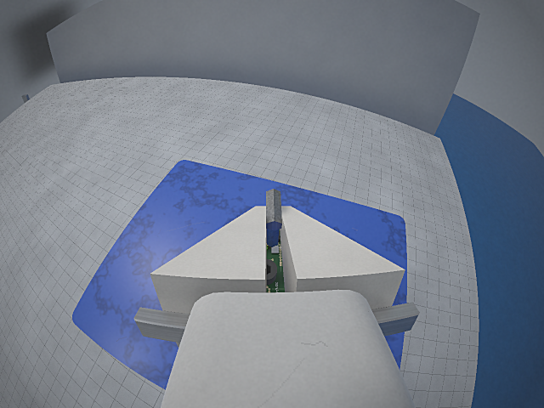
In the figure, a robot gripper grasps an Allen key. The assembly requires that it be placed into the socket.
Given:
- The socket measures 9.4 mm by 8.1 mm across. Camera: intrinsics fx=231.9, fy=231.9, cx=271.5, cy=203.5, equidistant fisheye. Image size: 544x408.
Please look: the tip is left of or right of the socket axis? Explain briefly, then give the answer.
Tip at [272, 242], socket at [265, 269]
Gap along the axis ≈ 25.4 mm
Pushed straight in, it lands at [270, 258]
Its miss has a component of 4.1 px right
Scale that way ≈ 1.28 px/mm
Offset = 4.1 / 1.28 = 3.2 mm
=> right

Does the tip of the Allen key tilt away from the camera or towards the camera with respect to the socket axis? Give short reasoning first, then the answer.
Tip at [272, 242]
50 mm back along its center line: [273, 196]
If it were straight, that would be at [276, 193]
The difference has a component of 2.7 px towards the camera
At about 1.39 px/mm, that's 2.7 / 1.39 = 1.9 mm
Its top leans asin(1.9 / 50) = 2° that way, so its tip points away from the camera
=> away

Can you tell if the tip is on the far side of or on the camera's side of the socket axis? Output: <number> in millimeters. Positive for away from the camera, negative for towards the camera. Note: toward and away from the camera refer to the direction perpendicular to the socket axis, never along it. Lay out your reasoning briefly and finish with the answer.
Tip at [272, 242], socket at [265, 269]
Gap along the axis ≈ 25.4 mm
Pushed straight in, it lands at [270, 258]
Its miss has a component of 11.2 px away from the camera
Scale that way ≈ 1.14 px/mm
Offset = 11.2 / 1.14 = 9.8 mm
=> 9.8

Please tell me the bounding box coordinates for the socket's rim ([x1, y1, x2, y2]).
[260, 264, 270, 274]

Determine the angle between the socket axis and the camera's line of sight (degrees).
24

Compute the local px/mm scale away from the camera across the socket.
1.2

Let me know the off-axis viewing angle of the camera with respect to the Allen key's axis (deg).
29

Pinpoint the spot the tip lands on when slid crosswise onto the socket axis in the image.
[266, 254]
